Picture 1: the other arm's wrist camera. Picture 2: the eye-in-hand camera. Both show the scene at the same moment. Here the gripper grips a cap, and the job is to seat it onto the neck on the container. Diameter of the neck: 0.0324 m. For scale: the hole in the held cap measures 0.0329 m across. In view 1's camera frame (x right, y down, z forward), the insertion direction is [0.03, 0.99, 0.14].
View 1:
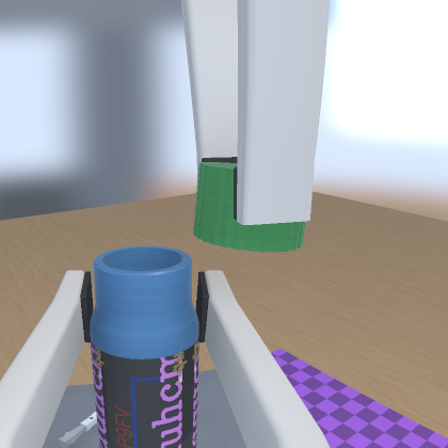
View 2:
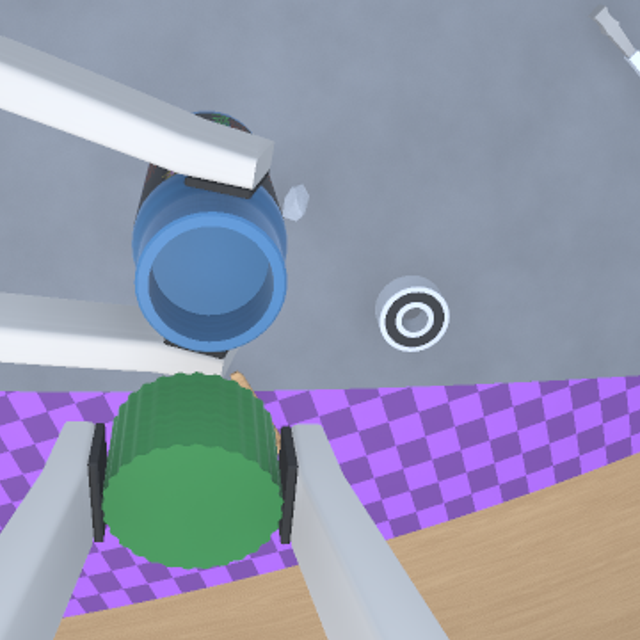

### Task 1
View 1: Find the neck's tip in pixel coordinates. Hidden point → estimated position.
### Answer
x=142, y=258

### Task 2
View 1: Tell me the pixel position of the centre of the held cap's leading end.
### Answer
x=247, y=237

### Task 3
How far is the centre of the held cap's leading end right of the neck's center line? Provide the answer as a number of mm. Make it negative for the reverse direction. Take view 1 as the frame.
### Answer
+34.7

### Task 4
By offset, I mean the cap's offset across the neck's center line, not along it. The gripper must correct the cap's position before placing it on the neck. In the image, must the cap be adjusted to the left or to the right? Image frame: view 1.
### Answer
To the left

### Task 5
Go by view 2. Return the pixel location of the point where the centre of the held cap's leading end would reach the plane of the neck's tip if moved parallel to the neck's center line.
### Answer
x=193, y=424

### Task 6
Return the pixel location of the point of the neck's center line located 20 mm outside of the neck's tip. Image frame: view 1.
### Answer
x=140, y=198

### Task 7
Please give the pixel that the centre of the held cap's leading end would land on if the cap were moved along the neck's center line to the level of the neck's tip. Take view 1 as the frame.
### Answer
x=247, y=254

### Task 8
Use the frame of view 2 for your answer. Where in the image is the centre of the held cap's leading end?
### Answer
x=193, y=438

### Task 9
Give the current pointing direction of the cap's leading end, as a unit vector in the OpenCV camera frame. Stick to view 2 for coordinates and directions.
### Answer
[0.00, -0.49, 0.87]

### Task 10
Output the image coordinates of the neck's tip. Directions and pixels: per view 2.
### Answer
x=211, y=285

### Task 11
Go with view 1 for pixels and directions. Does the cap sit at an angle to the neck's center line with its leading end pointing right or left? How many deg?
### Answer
left, 6°

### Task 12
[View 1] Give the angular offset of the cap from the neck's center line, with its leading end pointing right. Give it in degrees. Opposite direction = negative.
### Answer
-6

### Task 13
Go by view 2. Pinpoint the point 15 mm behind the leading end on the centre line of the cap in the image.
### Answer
x=192, y=484

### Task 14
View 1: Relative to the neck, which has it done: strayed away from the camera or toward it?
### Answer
away

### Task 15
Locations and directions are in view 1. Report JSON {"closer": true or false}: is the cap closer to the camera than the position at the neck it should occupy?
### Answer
{"closer": false}

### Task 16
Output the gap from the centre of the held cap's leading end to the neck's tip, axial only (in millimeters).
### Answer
5.6 mm

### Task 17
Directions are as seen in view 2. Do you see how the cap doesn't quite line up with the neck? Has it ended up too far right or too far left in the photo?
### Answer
It's ended up too far left.

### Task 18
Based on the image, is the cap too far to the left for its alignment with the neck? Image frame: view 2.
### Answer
Yes
